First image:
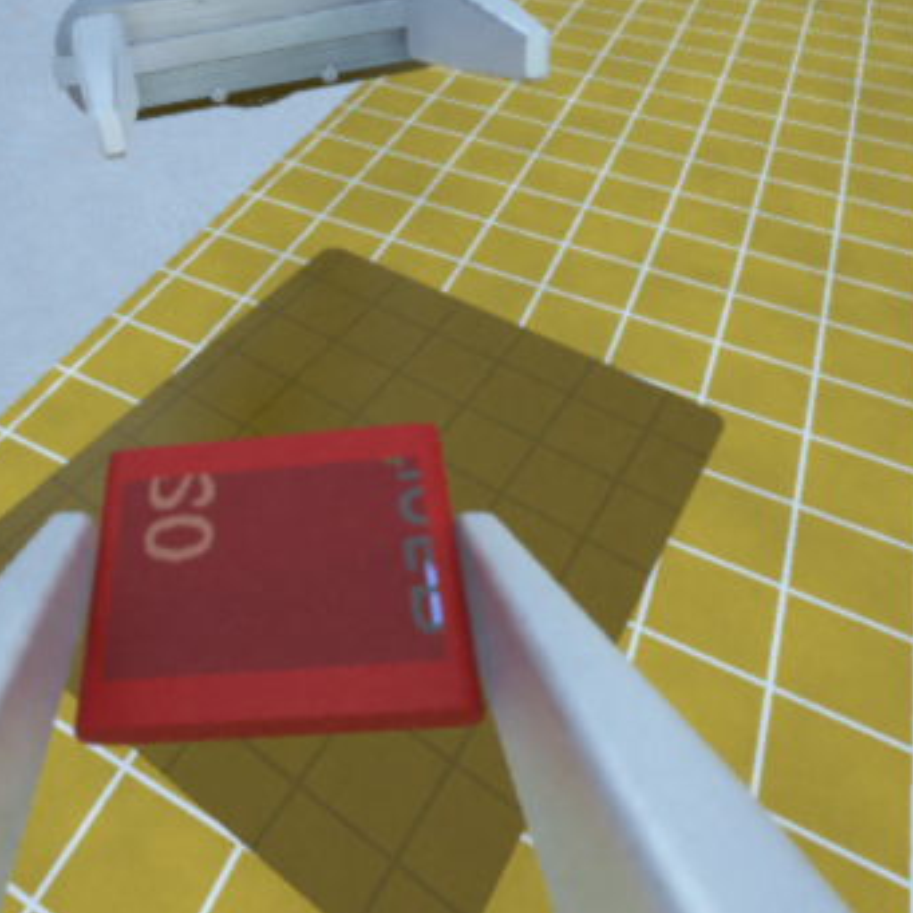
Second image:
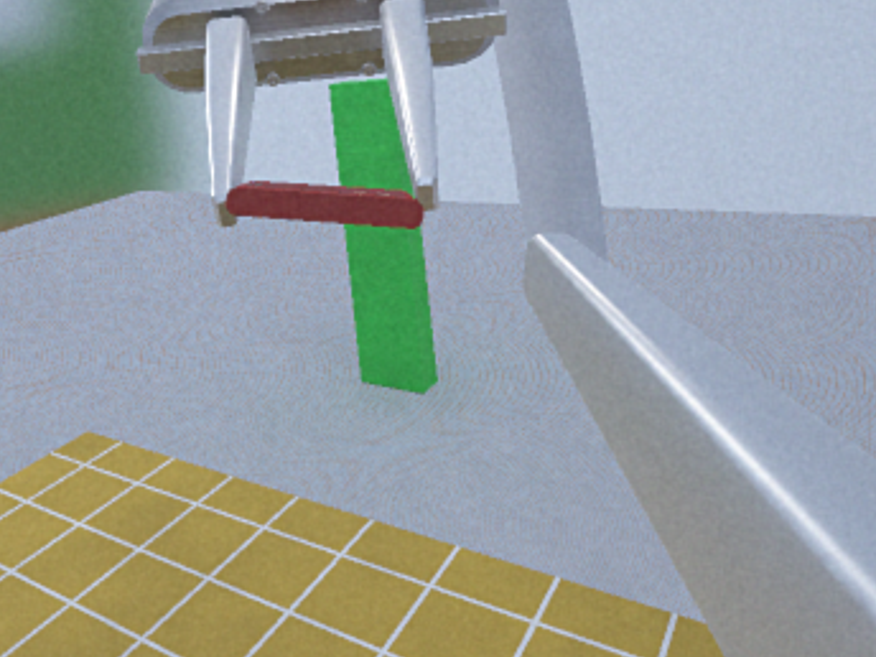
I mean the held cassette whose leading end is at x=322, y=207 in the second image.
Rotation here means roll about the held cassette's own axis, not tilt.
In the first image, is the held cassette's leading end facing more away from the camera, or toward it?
away
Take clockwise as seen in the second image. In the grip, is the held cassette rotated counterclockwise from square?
no
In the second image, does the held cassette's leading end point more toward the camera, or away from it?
toward
